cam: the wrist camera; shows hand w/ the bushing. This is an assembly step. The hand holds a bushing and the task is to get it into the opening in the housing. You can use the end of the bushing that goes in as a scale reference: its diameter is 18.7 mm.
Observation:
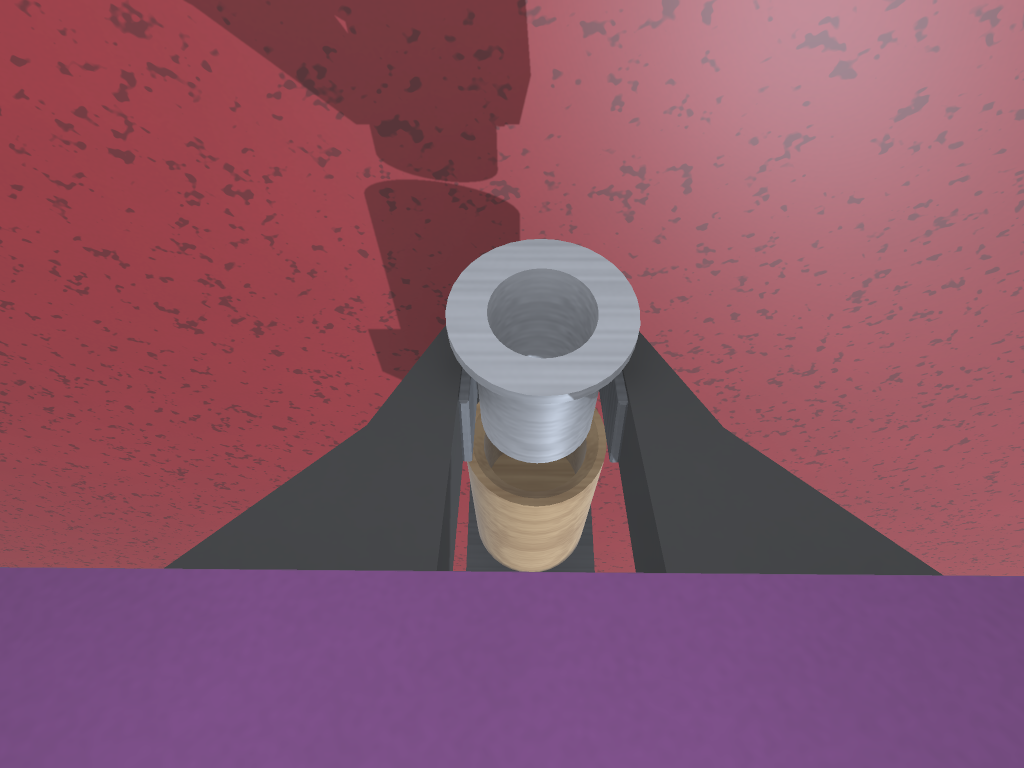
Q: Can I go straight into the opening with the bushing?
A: Yes. It's lined up and straight, so guide it straight in.

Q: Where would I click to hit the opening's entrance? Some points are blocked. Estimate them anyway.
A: (535, 438)

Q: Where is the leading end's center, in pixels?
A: (536, 411)

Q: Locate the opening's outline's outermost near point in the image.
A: (532, 487)

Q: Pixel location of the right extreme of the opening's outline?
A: (587, 441)

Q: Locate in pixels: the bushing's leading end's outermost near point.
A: (533, 463)

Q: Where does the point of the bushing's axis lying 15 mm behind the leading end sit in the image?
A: (539, 363)

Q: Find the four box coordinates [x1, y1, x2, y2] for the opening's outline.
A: [483, 393, 587, 486]

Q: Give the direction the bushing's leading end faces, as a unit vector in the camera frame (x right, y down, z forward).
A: [0.01, 0.51, 0.86]

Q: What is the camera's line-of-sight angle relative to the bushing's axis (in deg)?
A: 28.0°

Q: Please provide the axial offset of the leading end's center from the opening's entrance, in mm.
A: 10.1 mm

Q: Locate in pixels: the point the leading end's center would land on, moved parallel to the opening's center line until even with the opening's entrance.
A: (534, 437)
